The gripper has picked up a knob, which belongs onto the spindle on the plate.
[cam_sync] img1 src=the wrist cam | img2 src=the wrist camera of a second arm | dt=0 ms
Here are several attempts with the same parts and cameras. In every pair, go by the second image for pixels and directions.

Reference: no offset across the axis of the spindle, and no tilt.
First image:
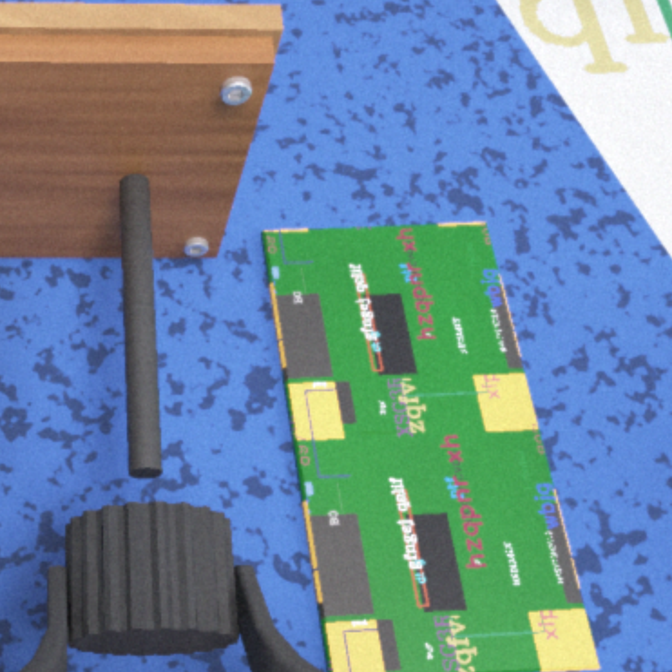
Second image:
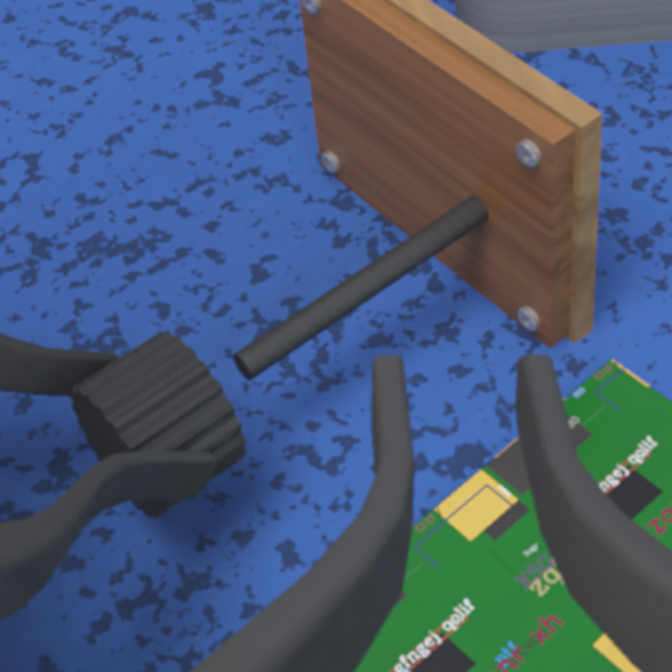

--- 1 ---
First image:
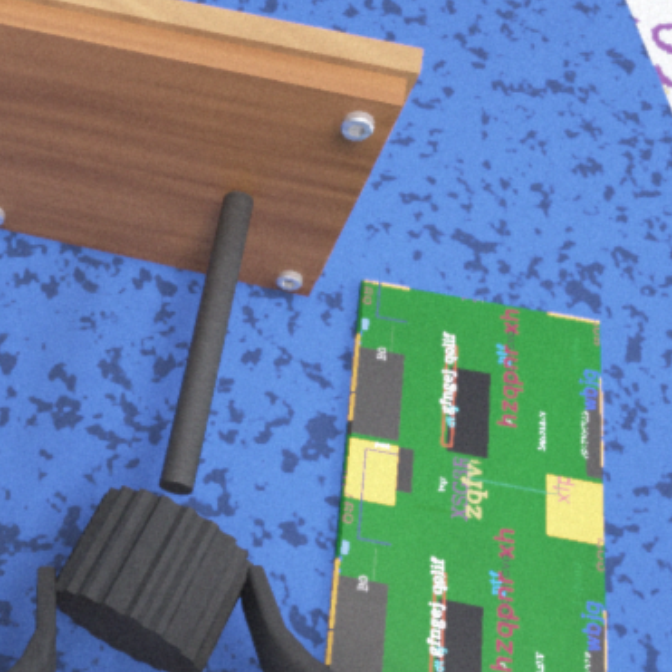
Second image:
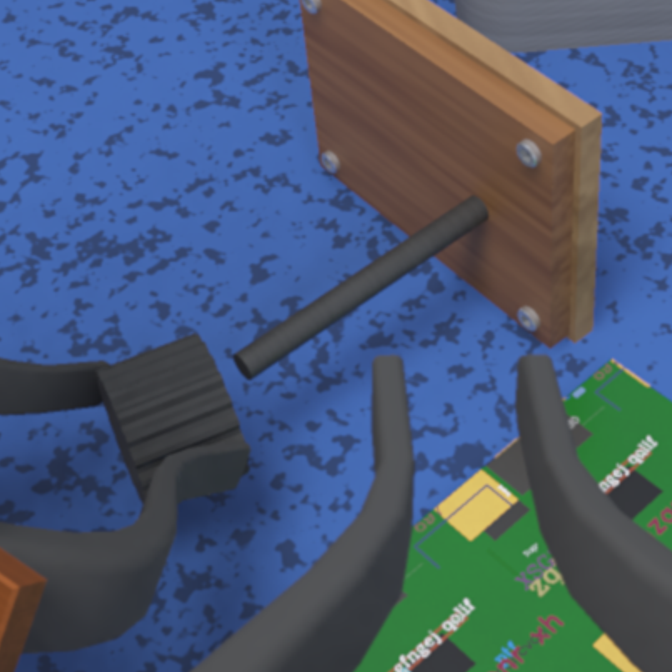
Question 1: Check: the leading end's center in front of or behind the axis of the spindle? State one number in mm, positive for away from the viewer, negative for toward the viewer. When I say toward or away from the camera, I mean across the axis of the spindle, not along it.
1
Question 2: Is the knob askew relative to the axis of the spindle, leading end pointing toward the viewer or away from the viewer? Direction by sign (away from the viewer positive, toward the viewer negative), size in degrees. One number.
-8
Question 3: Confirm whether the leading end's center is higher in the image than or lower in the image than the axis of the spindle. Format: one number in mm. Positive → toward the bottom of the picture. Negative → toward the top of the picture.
3
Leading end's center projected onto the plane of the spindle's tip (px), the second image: (250, 383)
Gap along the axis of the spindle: 7 mm

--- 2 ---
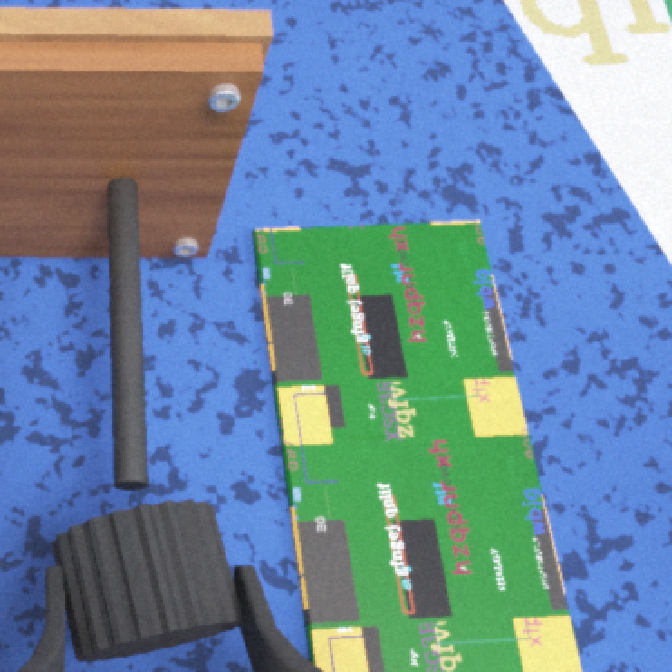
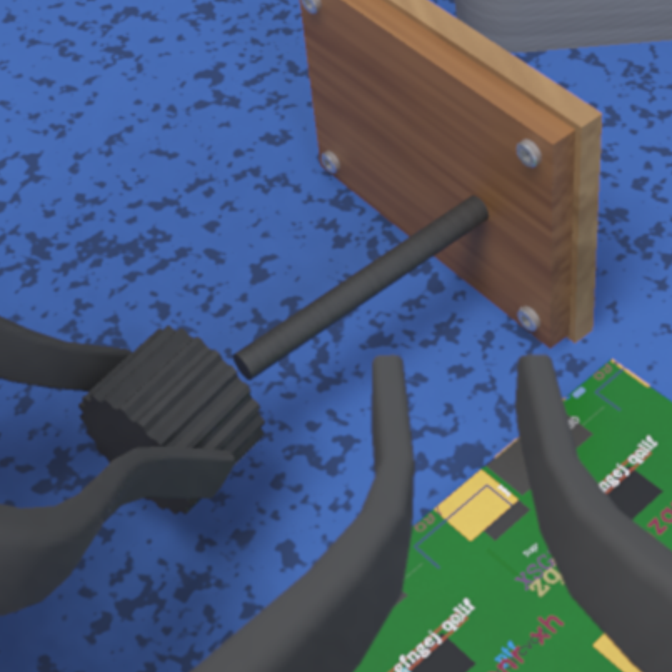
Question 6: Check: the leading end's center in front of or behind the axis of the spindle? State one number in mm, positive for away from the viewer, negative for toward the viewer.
-1
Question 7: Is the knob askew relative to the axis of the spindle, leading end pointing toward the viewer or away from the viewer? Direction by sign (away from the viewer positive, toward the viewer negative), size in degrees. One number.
7
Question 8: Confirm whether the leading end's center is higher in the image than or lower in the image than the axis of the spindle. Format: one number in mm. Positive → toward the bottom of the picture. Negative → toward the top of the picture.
-1
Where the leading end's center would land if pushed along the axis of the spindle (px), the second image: (241, 362)
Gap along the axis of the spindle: 8 mm
